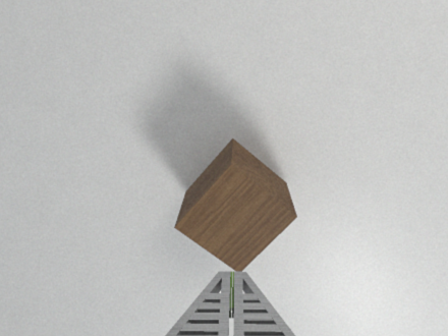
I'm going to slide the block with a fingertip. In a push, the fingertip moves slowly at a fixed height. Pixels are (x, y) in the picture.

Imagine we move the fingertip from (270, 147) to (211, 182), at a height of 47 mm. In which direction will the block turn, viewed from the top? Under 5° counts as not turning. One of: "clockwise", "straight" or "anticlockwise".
anticlockwise
